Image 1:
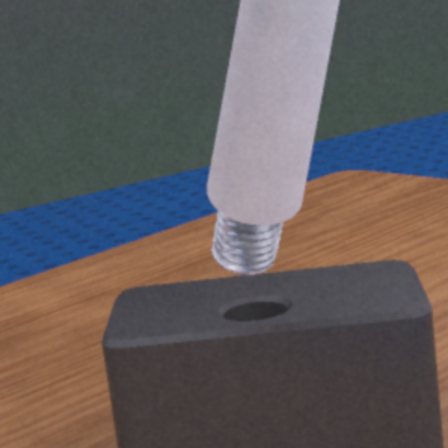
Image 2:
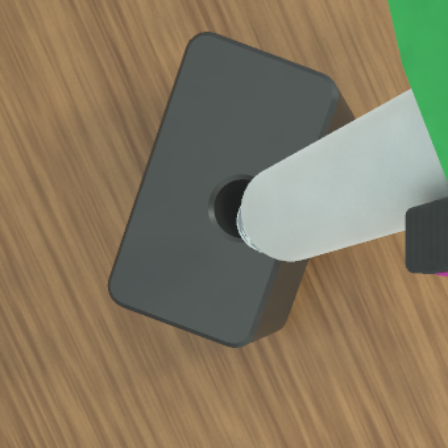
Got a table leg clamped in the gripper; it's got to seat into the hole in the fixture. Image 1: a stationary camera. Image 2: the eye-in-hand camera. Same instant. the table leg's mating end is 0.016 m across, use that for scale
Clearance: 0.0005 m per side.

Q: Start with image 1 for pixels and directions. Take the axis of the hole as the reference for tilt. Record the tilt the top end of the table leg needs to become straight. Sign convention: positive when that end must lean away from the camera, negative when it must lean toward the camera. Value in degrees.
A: 27°

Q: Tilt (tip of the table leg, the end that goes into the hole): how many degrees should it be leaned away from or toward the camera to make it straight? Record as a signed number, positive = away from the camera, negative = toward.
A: -27°

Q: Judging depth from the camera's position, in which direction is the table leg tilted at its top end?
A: Toward the camera's position

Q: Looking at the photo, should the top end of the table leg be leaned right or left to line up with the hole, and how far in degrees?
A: Left, 13°

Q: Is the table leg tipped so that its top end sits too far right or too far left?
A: right

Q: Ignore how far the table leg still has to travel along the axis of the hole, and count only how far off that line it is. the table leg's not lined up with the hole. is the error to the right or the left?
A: to the left

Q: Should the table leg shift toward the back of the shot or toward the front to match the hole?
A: Toward the back

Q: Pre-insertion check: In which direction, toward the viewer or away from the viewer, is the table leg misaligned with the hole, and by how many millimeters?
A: Toward the viewer, 12.5 mm
